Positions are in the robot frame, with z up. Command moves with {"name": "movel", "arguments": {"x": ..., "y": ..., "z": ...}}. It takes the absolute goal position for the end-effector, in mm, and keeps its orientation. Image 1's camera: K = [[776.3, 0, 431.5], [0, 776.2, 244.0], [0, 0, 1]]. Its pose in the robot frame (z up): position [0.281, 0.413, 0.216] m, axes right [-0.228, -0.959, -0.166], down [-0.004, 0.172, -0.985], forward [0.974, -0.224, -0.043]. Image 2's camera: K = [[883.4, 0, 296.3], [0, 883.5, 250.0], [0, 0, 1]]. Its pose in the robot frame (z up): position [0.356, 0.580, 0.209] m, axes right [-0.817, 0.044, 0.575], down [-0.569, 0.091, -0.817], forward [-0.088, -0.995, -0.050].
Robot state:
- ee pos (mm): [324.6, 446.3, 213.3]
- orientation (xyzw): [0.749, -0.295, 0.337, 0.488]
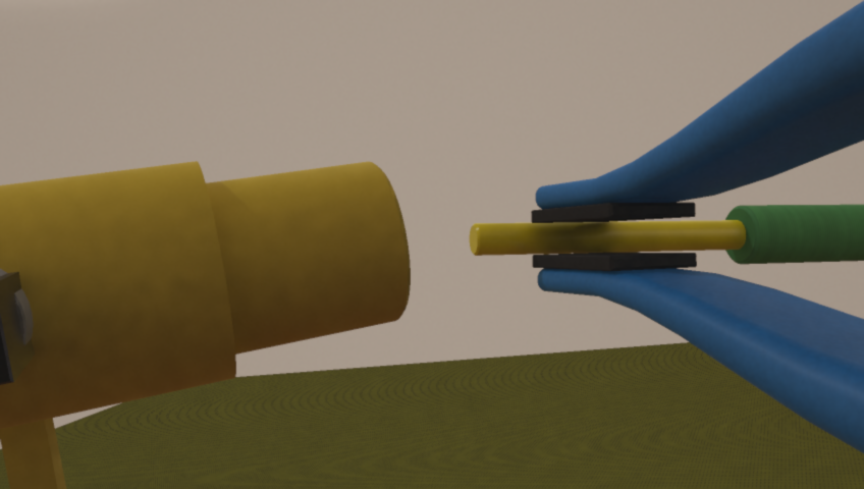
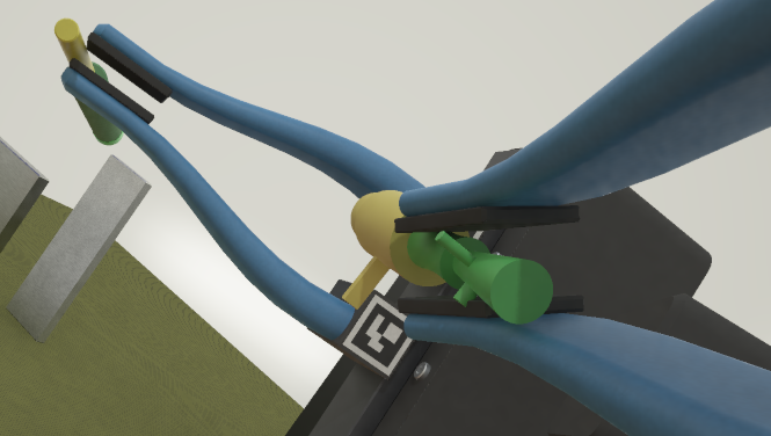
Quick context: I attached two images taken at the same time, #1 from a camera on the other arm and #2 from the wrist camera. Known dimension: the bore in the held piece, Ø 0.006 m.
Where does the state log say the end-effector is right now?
[324.6, 446.3, 213.3]
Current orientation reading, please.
[0.749, -0.295, 0.337, 0.488]
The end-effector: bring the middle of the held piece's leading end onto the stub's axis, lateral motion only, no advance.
{"name": "movel", "arguments": {"x": 401.9, "y": 447.4, "z": 213.3}}
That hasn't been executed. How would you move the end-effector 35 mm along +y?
{"name": "movel", "arguments": {"x": 324.6, "y": 481.3, "z": 213.3}}
